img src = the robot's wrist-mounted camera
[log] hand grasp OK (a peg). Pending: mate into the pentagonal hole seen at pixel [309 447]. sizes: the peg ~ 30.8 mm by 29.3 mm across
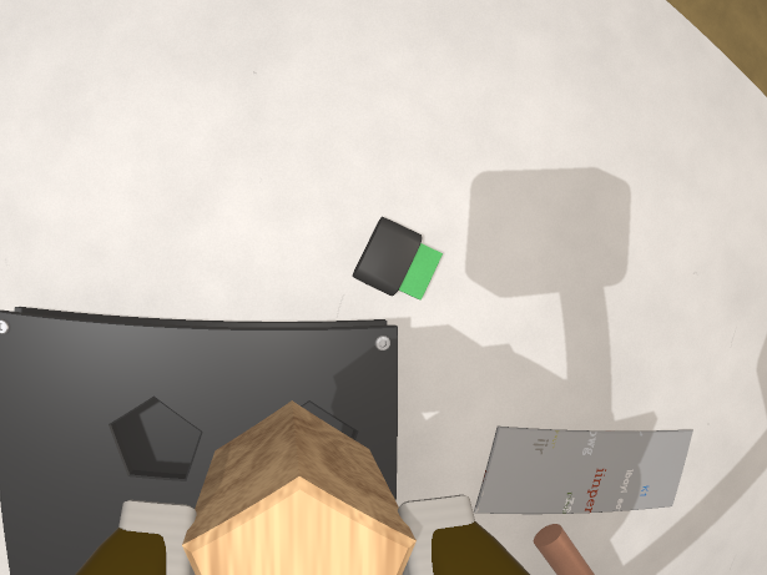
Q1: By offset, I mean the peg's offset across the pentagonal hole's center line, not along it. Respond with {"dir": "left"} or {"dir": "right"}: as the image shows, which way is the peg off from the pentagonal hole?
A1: {"dir": "left"}

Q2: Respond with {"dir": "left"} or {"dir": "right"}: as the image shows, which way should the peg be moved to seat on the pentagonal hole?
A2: {"dir": "right"}

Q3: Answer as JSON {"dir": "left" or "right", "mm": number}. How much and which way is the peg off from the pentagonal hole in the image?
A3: {"dir": "left", "mm": 5}

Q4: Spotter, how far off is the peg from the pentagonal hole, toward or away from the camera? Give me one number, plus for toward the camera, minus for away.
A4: +22 mm

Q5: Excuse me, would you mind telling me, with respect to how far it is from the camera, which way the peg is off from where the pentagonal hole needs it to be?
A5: Too near the camera
